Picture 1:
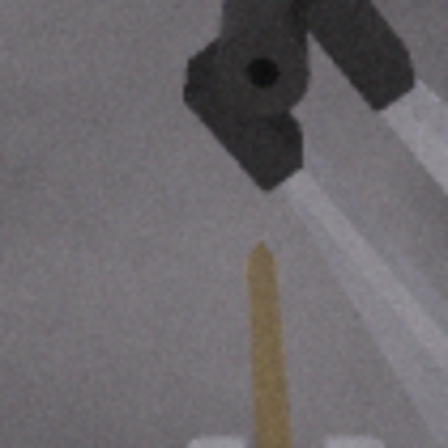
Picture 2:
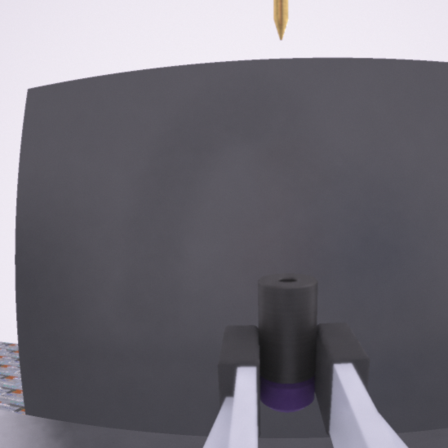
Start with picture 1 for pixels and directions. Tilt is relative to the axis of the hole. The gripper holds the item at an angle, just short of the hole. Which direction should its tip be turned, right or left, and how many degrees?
Right, 2 degrees
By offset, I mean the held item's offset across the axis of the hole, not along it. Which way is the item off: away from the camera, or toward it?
away
